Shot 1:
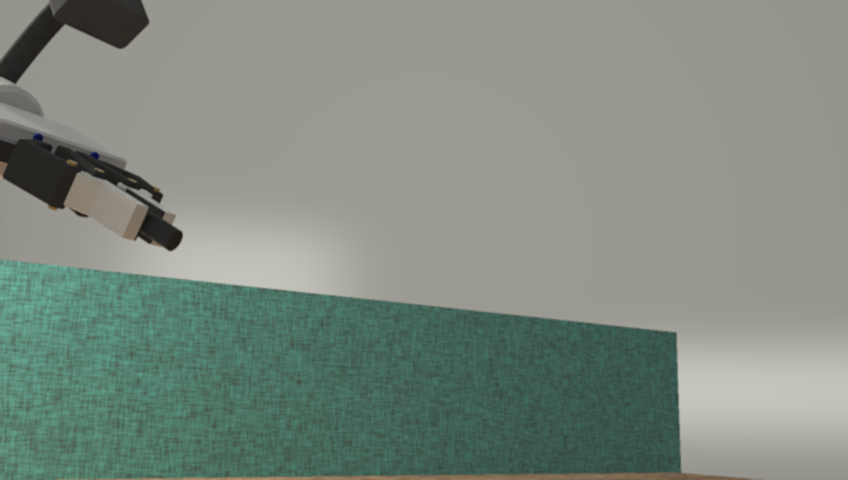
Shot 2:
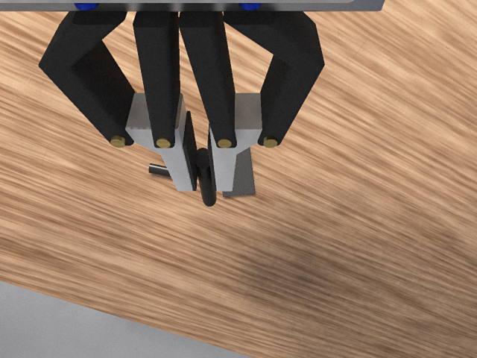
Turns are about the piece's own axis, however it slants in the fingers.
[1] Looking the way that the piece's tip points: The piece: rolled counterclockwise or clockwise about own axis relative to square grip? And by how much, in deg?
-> Counterclockwise, 8°

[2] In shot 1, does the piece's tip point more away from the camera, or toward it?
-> Toward
